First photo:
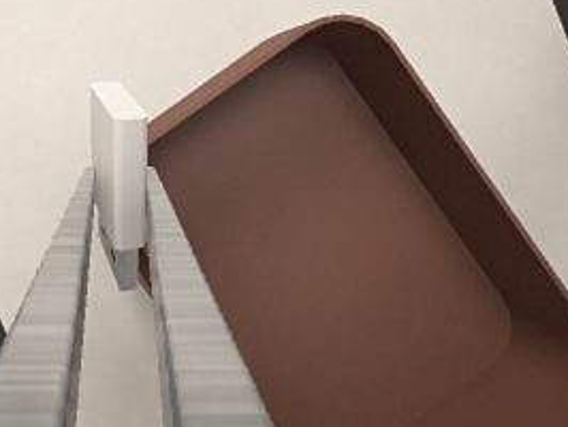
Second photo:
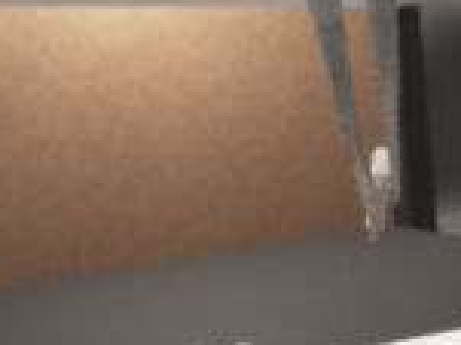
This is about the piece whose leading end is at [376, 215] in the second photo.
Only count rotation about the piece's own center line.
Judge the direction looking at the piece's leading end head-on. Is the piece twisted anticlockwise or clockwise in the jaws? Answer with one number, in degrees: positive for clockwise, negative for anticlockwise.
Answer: 14
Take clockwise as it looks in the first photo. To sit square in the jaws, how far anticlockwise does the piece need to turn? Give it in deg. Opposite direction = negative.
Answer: -14
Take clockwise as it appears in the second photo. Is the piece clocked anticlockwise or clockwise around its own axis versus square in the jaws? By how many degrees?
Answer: 14 deg clockwise
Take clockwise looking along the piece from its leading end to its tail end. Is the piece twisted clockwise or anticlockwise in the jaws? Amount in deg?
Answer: 14 deg clockwise
